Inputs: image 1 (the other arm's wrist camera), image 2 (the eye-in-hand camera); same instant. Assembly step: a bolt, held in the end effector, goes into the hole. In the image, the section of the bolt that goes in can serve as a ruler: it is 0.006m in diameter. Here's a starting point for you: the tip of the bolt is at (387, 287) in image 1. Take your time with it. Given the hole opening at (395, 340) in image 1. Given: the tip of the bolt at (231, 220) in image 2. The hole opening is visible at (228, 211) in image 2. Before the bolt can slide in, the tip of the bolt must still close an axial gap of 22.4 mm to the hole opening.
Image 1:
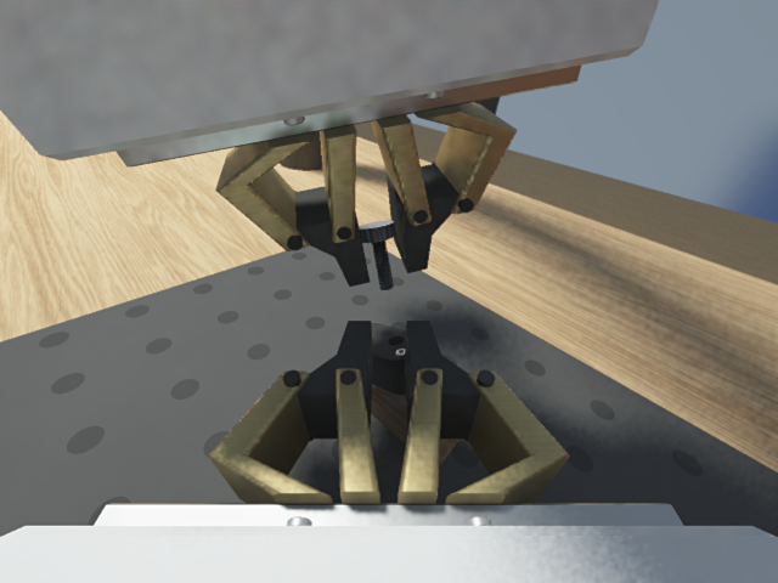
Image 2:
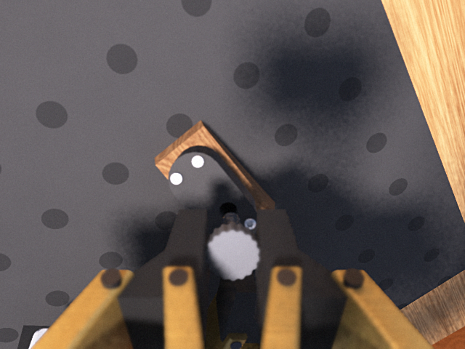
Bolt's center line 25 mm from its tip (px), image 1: (376, 227)
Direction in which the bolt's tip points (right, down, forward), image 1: [0.17, 0.92, 0.36]
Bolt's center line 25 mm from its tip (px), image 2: (232, 253)
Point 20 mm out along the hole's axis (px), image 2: (227, 230)
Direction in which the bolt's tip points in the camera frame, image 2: [-0.02, -0.23, 0.97]
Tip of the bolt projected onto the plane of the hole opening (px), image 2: (231, 200)
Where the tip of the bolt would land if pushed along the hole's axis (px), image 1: (396, 335)
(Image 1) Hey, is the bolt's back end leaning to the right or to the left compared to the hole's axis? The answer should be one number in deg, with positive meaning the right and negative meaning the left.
1
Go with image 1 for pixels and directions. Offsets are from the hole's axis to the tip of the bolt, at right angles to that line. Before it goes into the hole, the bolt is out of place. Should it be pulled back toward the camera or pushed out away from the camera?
Pulled back
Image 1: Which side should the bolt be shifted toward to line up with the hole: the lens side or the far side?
the lens side
